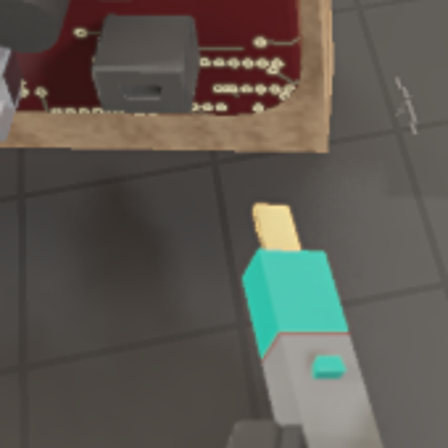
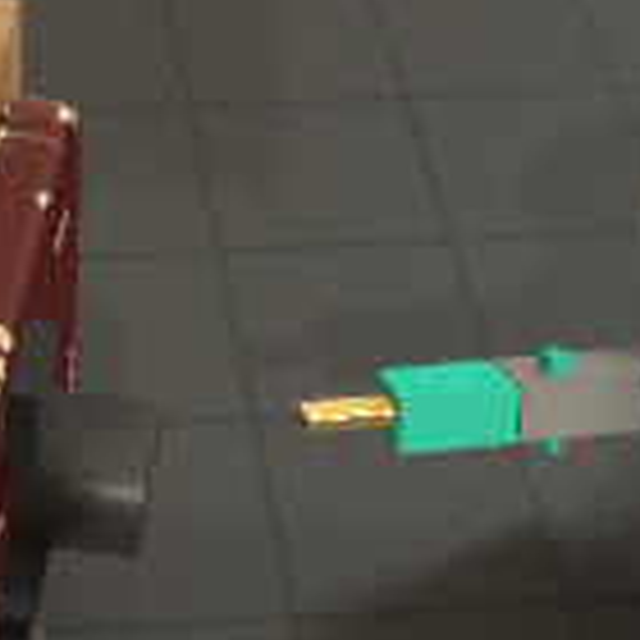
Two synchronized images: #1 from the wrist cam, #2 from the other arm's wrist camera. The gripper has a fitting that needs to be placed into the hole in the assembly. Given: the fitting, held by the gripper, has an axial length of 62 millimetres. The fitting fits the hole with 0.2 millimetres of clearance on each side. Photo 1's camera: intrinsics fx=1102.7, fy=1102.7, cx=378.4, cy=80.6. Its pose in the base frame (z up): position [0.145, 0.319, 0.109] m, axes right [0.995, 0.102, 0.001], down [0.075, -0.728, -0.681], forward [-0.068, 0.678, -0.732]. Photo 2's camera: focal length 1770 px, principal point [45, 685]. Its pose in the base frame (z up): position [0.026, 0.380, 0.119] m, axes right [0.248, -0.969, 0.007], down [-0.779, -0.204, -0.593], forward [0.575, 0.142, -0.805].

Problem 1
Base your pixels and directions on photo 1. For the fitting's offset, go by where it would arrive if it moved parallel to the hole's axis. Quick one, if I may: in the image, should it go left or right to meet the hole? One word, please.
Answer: left
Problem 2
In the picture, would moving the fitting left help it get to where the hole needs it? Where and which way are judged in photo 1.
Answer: Yes
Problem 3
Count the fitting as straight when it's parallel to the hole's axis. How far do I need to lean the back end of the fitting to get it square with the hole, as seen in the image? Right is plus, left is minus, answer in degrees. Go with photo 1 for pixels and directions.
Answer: -16°
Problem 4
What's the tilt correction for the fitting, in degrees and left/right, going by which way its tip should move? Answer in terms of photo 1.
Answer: 16° right
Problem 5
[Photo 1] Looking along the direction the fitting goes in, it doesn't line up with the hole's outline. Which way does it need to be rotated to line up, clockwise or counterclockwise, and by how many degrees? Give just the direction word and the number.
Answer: counterclockwise 25
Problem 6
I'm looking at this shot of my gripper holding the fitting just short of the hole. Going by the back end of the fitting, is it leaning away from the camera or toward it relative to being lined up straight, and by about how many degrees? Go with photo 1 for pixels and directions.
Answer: Toward the camera, 4°
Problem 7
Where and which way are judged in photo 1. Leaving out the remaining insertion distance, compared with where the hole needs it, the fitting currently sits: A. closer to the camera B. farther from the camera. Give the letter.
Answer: B
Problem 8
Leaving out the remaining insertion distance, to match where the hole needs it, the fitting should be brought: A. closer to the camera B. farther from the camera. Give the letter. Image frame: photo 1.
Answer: A
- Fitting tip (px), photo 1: [269, 209]
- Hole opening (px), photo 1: [141, 92]
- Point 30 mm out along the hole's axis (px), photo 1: [83, 352]
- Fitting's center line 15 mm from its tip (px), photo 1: [302, 336]
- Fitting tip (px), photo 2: [303, 419]
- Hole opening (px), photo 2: [150, 480]
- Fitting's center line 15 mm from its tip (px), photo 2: [489, 402]
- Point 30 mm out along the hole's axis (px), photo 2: [572, 535]
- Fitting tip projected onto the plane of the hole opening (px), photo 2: [169, 402]
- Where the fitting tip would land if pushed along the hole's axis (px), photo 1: [277, 129]
